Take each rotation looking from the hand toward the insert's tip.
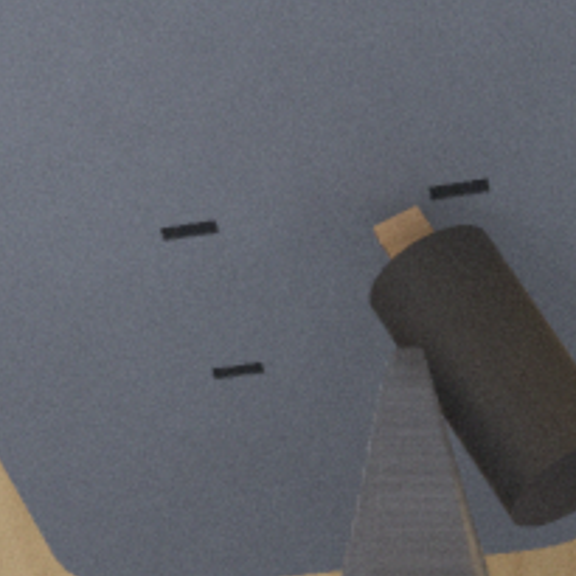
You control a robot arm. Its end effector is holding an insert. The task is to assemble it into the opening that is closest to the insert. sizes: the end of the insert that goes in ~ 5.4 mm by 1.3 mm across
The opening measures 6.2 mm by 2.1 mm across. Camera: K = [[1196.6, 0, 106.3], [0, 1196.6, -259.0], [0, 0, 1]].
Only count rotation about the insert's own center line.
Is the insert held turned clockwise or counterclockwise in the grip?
Counterclockwise

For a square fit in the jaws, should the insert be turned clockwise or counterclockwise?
Clockwise

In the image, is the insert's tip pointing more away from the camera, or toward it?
Away
